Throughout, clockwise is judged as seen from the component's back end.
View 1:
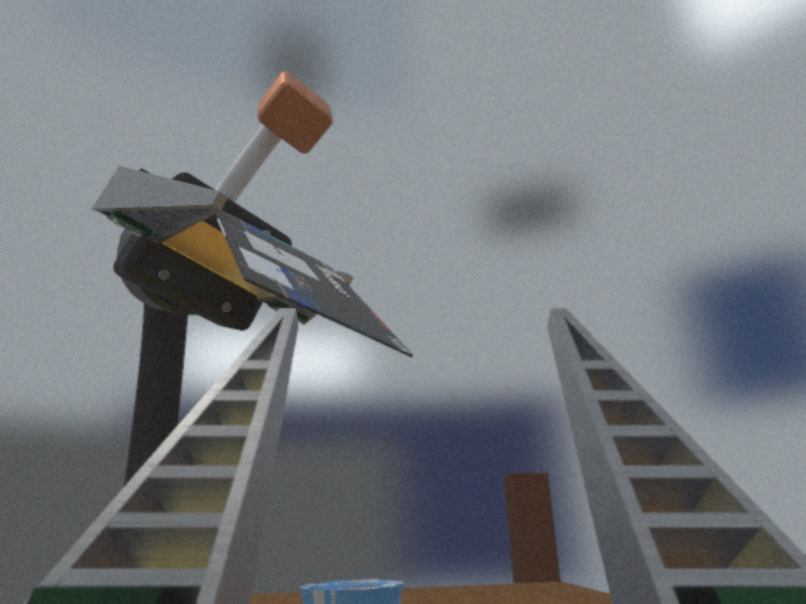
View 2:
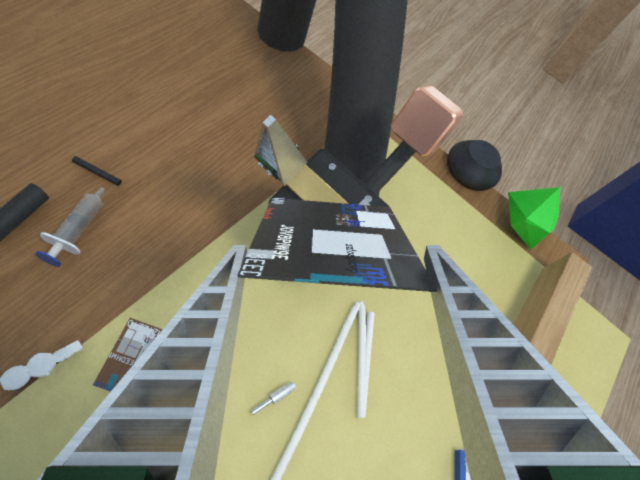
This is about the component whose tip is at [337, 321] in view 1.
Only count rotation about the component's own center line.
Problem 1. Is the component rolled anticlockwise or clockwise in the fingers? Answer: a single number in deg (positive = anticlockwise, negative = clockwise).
-5
